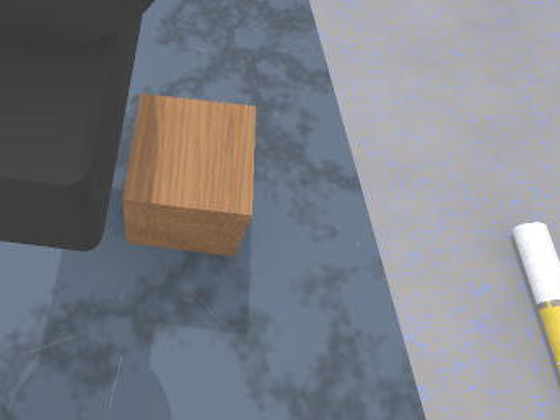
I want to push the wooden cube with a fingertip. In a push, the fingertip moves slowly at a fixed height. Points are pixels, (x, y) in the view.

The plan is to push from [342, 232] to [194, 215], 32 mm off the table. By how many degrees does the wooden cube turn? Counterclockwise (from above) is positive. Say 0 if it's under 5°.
-17

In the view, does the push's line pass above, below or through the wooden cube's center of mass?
Below it

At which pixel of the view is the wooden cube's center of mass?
[188, 177]
